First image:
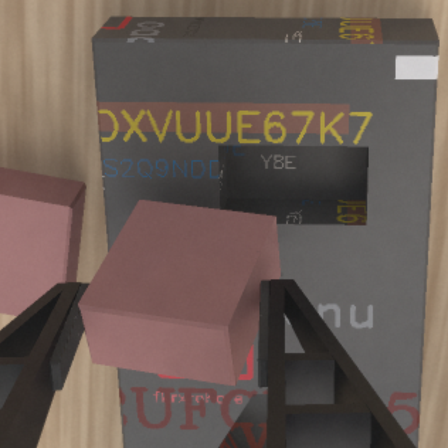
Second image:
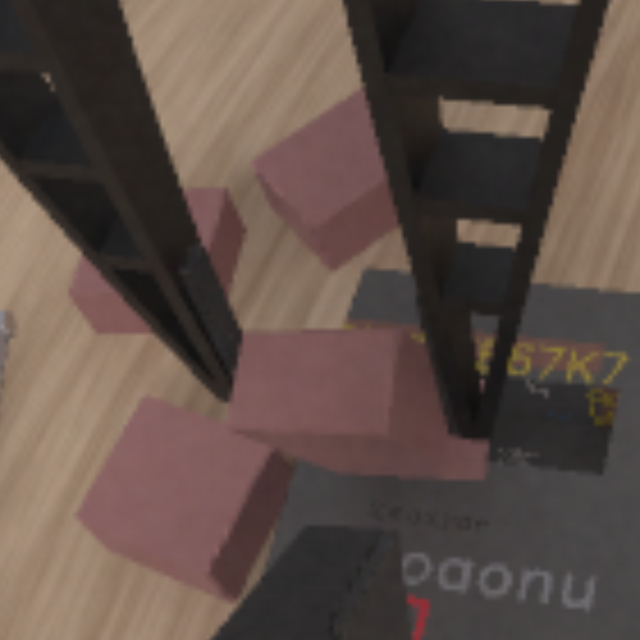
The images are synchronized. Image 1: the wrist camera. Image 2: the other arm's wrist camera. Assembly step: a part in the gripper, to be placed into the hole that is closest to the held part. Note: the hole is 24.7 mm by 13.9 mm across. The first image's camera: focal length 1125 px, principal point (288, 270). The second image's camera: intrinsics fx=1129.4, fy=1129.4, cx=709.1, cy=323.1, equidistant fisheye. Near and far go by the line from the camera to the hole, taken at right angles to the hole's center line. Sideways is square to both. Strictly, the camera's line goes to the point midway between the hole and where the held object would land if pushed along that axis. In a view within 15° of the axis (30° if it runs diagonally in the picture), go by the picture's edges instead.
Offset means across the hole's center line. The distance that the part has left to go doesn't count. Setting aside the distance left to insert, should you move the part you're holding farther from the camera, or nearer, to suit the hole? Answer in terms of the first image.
Nearer
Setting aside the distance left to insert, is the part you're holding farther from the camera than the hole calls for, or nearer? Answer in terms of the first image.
Farther
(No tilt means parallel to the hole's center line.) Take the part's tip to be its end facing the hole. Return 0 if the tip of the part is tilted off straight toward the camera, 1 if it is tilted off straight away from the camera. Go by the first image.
0
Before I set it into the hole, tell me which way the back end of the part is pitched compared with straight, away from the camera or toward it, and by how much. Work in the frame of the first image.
Away from the camera by 19°
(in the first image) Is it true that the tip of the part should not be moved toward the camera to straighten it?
Yes
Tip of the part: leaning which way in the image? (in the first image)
Right
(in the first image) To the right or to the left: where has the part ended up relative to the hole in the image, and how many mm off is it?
To the left, 11.6 mm
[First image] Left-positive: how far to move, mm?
-11.6 mm
